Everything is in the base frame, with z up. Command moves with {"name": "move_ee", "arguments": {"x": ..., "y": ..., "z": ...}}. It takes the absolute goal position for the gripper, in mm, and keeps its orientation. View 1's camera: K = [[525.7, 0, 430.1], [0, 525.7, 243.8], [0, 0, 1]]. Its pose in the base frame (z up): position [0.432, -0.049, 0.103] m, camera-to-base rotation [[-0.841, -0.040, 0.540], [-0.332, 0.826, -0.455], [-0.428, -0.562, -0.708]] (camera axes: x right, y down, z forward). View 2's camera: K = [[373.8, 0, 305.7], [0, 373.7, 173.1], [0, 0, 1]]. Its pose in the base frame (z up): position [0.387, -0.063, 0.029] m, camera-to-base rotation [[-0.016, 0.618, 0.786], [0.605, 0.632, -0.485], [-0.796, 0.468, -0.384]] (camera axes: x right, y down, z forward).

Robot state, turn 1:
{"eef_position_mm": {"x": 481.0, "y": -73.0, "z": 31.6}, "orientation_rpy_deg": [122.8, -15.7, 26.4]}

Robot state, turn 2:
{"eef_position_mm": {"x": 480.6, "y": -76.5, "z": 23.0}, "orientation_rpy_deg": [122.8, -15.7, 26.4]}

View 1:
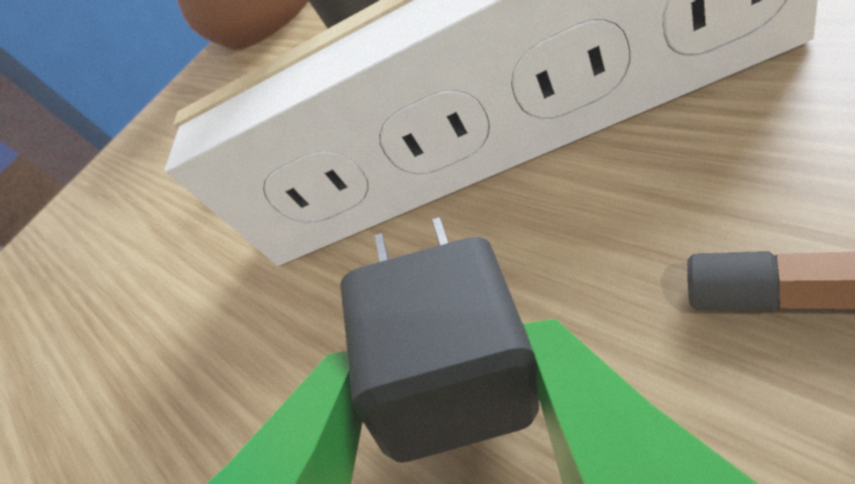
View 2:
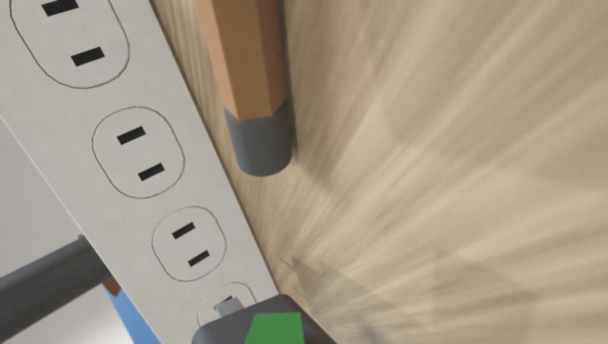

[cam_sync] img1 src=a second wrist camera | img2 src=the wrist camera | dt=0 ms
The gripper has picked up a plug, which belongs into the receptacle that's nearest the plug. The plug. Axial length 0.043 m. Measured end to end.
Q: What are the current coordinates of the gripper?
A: {"x": 480.6, "y": -76.5, "z": 23.0}

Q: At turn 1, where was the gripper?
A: {"x": 481.0, "y": -73.0, "z": 31.6}

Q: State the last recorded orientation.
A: [122.8, -15.7, 26.4]
